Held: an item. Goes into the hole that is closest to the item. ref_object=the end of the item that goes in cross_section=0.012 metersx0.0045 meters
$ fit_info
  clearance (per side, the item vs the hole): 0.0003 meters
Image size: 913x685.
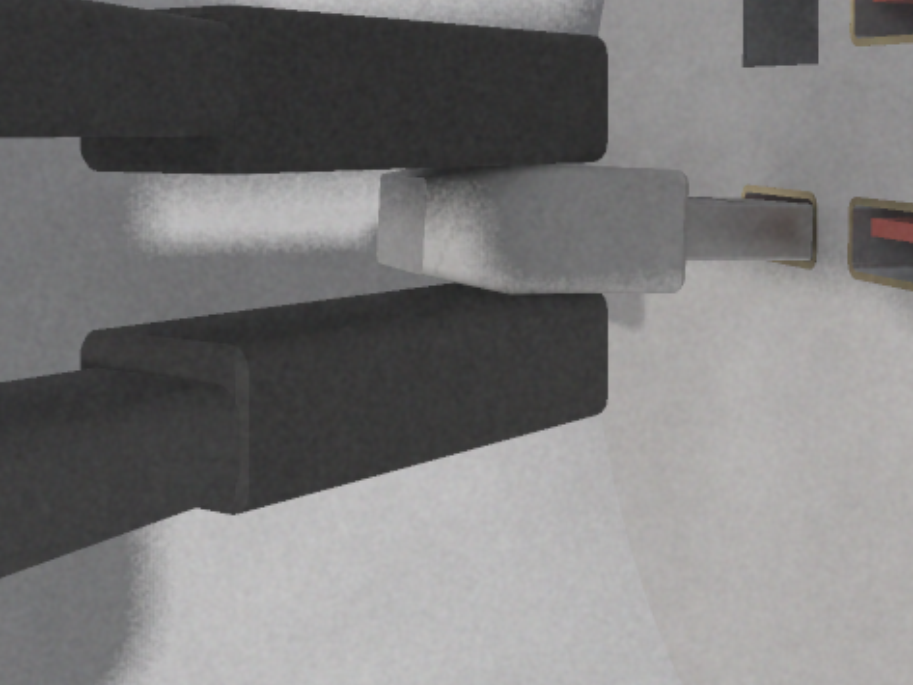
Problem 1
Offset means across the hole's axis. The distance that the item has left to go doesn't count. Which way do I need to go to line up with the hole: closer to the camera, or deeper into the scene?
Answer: Deeper into the scene.

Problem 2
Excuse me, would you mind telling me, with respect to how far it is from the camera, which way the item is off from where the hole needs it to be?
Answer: Too near the camera

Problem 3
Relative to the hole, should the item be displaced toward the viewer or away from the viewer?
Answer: Away from the viewer

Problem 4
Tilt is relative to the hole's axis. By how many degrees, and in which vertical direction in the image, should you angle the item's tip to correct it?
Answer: 2° up

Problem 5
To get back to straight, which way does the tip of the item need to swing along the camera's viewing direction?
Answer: Toward the camera
